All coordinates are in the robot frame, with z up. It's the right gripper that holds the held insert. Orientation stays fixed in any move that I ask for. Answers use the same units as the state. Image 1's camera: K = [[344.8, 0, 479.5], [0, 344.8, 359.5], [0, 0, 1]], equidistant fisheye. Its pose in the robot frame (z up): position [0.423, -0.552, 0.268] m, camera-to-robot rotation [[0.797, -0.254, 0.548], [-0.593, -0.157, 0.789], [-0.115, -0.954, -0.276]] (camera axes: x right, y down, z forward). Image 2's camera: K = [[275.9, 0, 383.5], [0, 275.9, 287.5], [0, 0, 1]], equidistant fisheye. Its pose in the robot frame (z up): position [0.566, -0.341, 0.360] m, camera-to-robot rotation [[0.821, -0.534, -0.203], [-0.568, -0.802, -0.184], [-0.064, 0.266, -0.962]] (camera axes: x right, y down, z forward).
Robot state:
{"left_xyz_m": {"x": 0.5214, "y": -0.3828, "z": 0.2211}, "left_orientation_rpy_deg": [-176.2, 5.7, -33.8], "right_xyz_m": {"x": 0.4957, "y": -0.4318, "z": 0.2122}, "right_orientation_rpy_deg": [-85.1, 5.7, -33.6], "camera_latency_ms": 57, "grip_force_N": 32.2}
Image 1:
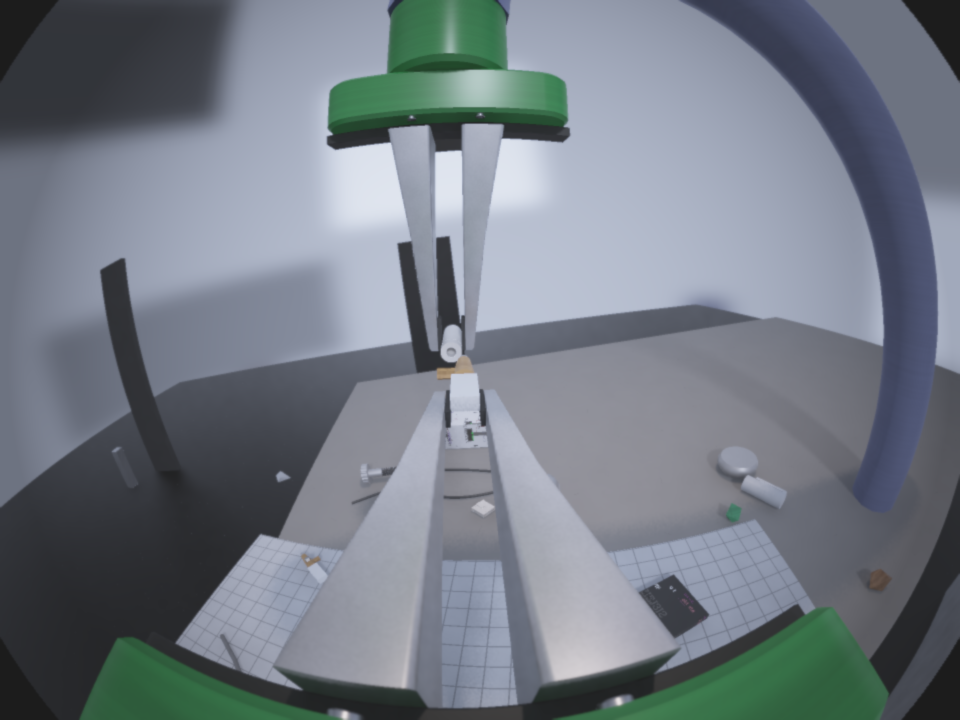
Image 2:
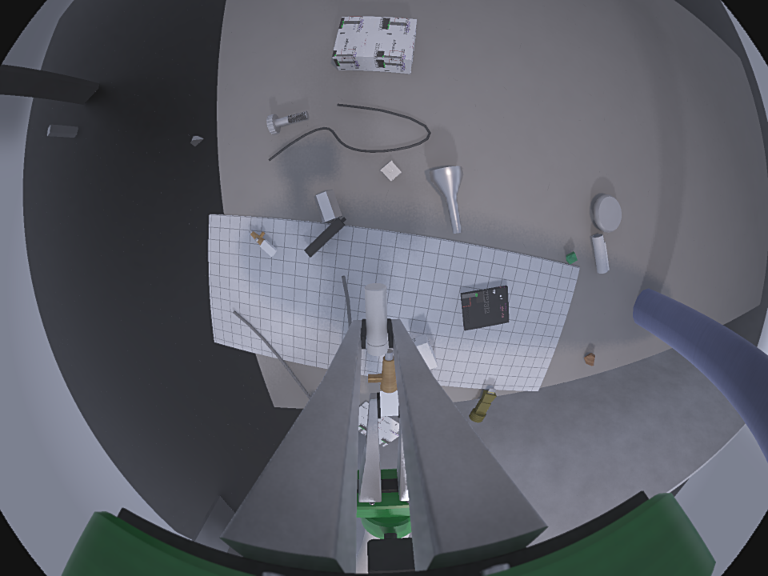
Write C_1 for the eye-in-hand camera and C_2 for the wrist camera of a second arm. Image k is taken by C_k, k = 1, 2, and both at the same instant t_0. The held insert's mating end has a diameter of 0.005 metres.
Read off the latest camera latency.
57 ms

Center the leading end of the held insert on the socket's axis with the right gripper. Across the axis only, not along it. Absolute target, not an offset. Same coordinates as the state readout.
{"x": 0.4904, "y": -0.4285, "z": 0.2160}

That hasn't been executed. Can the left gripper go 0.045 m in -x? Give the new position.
{"x": 0.4764, "y": -0.3828, "z": 0.2211}
